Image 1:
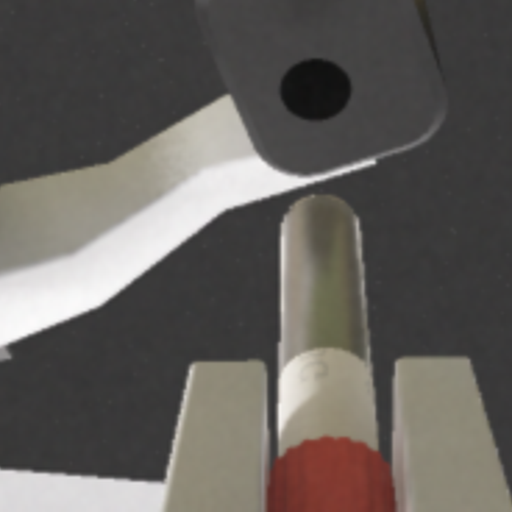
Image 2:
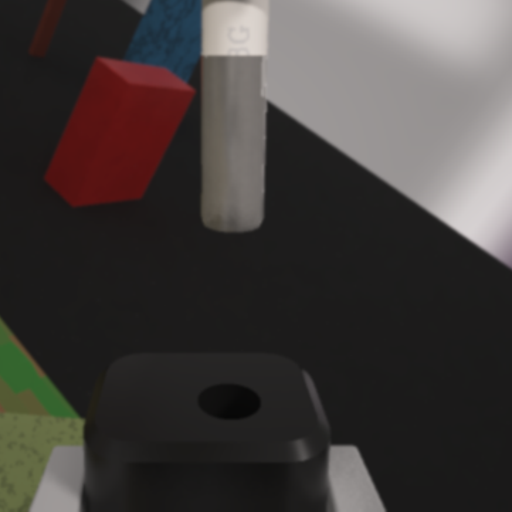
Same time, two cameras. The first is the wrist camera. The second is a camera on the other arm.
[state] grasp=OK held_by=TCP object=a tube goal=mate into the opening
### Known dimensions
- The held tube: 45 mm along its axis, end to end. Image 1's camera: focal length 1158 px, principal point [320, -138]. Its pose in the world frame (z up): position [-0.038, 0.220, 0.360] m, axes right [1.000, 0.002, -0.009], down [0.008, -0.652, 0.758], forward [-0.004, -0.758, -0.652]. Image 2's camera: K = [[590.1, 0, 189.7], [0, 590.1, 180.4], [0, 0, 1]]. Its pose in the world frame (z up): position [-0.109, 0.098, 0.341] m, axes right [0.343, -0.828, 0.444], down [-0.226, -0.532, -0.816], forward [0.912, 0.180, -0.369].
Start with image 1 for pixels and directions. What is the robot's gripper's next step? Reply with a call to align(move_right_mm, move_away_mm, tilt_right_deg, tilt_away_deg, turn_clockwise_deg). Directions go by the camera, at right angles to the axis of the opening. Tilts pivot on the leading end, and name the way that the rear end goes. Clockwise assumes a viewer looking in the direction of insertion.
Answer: align(0.0, 0.0, 0, 0, 0)
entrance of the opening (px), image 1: [315, 90]
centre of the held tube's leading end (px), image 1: [320, 223]
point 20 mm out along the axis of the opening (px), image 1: [319, 188]
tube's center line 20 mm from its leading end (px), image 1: [325, 369]
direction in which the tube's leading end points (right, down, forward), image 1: [-0.02, -0.35, 0.94]
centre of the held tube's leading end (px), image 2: [231, 223]
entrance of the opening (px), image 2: [229, 400]
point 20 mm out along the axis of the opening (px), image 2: [231, 266]
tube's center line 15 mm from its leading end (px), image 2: [233, 109]
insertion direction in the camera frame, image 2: [0.00, 0.98, 0.21]
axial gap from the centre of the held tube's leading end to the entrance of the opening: 25.9 mm
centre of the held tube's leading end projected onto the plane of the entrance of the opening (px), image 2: [229, 400]
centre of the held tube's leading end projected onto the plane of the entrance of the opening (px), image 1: [315, 90]
